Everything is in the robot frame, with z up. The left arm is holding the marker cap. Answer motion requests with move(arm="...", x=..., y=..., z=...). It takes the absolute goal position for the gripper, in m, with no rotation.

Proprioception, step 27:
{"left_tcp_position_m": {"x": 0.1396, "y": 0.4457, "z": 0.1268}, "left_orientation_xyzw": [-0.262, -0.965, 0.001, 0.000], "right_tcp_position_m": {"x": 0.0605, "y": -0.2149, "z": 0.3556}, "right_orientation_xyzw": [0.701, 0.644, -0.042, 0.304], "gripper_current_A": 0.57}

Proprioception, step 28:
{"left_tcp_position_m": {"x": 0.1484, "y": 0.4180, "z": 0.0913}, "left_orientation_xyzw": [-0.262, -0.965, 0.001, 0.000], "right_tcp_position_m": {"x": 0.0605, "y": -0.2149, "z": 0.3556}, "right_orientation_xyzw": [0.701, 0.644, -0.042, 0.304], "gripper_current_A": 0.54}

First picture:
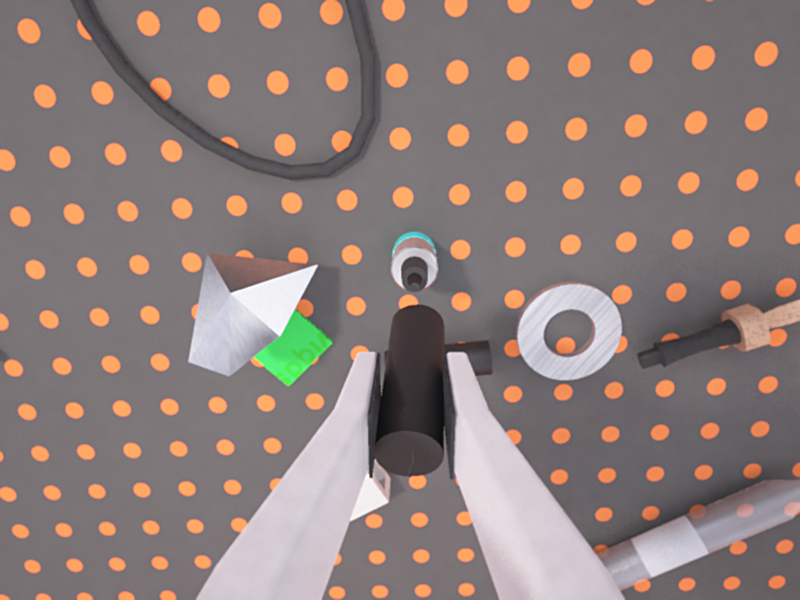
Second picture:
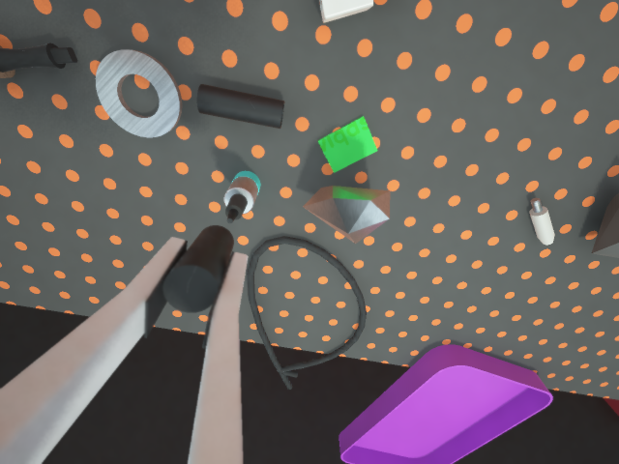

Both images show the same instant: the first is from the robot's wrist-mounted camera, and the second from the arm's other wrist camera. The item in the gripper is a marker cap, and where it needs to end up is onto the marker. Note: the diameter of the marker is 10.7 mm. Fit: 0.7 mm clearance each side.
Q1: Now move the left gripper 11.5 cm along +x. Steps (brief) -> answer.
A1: Now at {"x": 0.1484, "y": 0.4180, "z": 0.0913}
Move by {"x": 0.1150, "y": 0.0000, "z": 0.0000}
x: 0.1484 + 0.1150 = 0.2634
y: 0.4180 + 0.0000 = 0.4180
z: 0.0913 + 0.0000 = 0.0913
Answer: move(arm="left", x=0.2634, y=0.4180, z=0.0913)
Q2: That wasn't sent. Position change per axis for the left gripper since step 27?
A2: {"x": 0.0088, "y": -0.0277, "z": -0.0355}
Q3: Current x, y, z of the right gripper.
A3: {"x": 0.0605, "y": -0.2149, "z": 0.3556}
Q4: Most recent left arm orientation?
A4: [-0.262, -0.965, 0.001, 0.000]
